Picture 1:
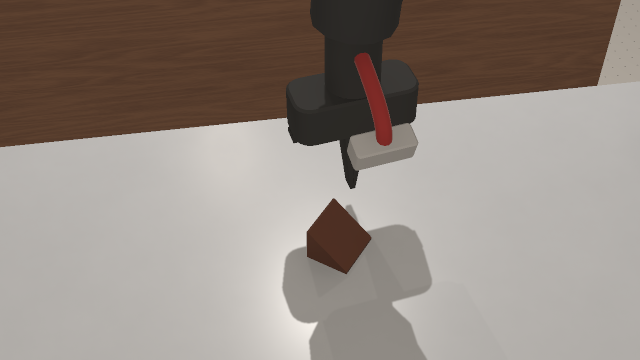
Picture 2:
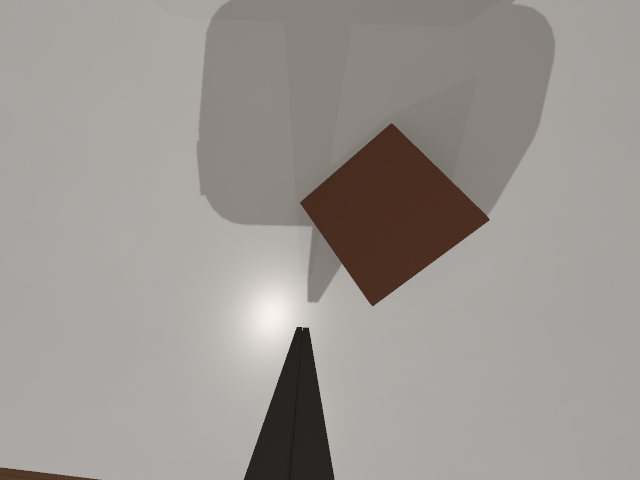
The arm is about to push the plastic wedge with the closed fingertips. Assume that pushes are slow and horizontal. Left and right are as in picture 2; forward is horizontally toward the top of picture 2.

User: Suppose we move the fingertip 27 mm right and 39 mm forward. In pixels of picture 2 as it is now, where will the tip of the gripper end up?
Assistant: (367, 258)

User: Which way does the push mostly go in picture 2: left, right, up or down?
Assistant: up

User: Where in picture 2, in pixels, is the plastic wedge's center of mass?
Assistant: (388, 217)

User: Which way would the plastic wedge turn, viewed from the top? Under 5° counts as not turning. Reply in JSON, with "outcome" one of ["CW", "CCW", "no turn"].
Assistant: {"outcome": "no turn"}

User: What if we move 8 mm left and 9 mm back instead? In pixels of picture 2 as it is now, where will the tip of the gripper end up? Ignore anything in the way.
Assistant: (286, 357)

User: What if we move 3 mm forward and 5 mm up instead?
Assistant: (302, 342)

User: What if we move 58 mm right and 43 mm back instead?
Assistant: (423, 414)
